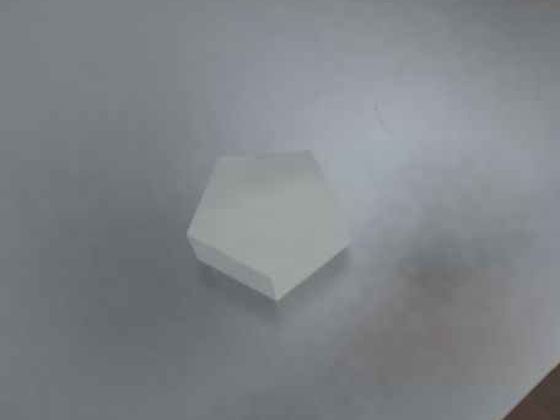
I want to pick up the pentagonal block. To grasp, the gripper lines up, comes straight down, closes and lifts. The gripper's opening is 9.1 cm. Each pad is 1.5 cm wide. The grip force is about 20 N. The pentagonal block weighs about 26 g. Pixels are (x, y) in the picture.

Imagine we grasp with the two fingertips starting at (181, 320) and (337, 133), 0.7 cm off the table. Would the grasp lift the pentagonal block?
Yes
